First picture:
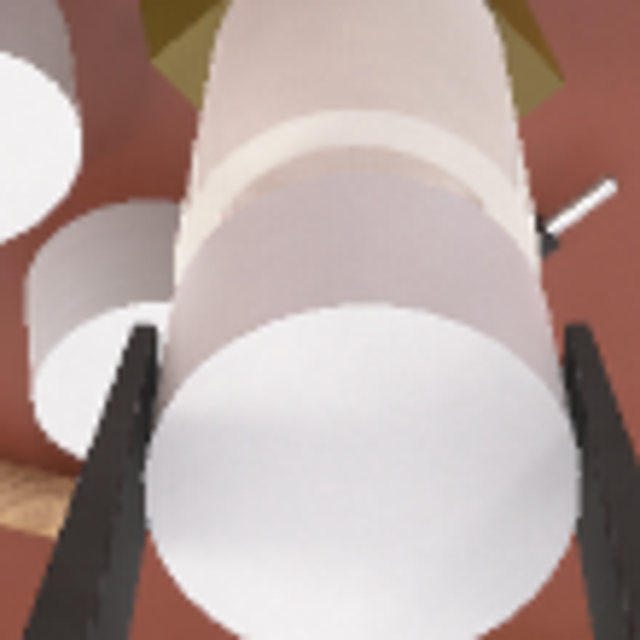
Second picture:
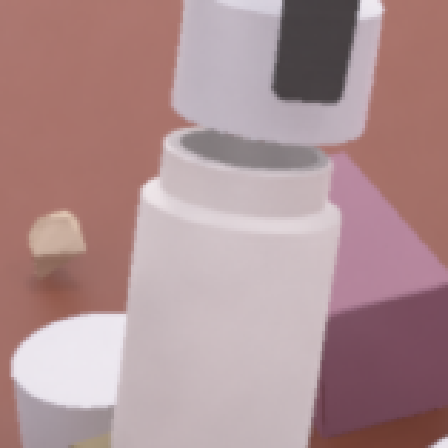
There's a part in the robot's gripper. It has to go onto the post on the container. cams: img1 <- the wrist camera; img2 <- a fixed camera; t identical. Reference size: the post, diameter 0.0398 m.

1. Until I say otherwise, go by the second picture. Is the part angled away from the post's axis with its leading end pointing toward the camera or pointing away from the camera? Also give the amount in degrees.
Away, 1°
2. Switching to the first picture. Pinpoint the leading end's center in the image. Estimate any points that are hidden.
(358, 341)
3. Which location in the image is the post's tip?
(357, 329)
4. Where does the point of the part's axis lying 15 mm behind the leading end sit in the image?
(360, 416)
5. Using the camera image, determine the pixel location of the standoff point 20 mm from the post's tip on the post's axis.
(356, 426)
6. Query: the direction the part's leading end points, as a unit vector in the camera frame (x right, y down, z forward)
[-0.02, -0.38, 0.93]
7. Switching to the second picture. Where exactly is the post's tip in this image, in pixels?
(248, 149)
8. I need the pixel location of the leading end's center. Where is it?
(267, 116)
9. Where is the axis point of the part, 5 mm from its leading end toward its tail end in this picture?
(270, 95)
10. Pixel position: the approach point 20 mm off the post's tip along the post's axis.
(260, 64)
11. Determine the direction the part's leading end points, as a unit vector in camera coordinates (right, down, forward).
[-0.13, 0.89, 0.43]
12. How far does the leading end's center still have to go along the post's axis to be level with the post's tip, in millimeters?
8.1 mm
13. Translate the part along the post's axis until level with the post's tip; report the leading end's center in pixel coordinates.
(263, 150)
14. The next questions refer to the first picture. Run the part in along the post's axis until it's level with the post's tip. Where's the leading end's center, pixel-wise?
(358, 304)
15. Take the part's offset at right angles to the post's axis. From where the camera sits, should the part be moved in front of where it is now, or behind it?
behind
